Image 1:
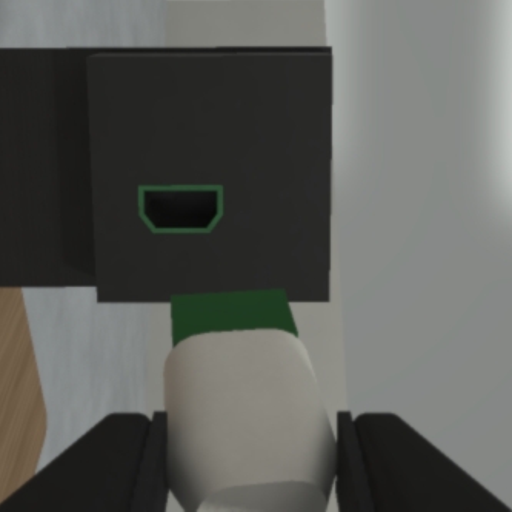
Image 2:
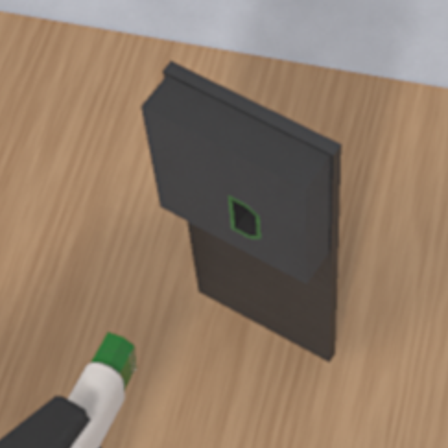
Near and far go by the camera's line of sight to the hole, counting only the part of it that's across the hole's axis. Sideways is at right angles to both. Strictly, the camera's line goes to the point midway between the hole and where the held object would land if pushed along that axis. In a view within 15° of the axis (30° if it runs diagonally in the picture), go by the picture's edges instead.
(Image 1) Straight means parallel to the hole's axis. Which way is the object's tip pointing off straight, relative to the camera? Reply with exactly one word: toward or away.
toward
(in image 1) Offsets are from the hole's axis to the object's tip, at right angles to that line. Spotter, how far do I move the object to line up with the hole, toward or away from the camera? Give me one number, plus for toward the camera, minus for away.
-4 mm
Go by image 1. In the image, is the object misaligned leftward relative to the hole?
No
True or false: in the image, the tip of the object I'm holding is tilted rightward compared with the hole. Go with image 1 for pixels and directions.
False
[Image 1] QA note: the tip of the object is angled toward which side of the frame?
Left
